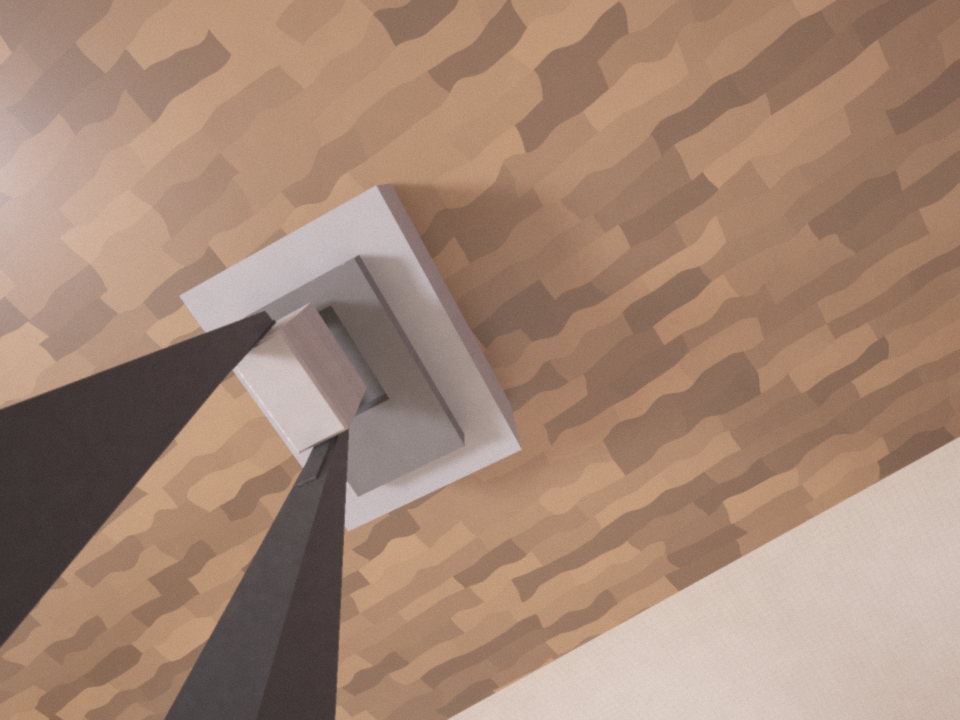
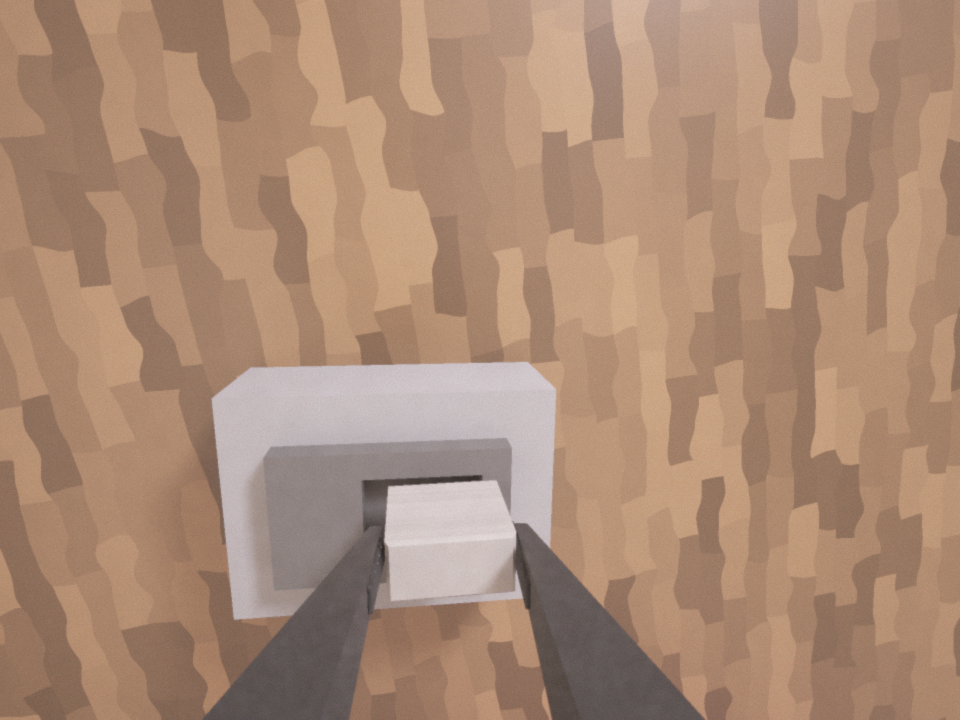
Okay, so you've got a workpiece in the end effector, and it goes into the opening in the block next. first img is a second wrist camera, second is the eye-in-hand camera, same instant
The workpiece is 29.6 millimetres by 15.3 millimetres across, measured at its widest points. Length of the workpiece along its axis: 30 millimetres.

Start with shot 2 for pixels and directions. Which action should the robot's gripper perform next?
Move the workpiece 6 mm to the left. Then guide it straight in.
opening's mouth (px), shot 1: [333, 367]
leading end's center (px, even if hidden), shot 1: [318, 356]
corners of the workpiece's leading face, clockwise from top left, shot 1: [271, 327], [311, 305], [363, 384], [325, 404]
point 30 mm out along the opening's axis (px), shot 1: [308, 408]
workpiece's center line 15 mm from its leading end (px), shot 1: [305, 374]
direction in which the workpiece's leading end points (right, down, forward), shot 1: [-0.03, -0.33, 0.94]
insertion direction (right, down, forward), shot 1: [-0.03, -0.33, 0.94]
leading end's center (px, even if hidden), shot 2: [443, 507]
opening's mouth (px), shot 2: [423, 509]
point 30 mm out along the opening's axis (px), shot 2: [427, 571]
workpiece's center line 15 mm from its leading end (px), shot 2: [447, 535]
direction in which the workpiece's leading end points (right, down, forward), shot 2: [-0.12, -0.21, 0.97]
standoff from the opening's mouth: 2 mm
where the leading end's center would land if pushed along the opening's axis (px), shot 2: [442, 504]
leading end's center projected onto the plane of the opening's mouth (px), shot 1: [320, 354]
